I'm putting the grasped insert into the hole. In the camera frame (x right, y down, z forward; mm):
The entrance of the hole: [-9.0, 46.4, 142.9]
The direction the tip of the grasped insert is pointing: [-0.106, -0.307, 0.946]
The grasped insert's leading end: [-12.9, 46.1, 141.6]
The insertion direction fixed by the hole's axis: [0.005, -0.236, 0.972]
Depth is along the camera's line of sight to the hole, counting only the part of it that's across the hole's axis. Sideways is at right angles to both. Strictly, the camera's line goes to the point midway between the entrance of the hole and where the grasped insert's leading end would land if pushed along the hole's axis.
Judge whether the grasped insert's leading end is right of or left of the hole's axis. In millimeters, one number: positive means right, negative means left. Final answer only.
-4
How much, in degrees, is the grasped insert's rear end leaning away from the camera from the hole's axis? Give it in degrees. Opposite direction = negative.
+3
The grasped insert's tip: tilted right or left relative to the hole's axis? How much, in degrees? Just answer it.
7° left
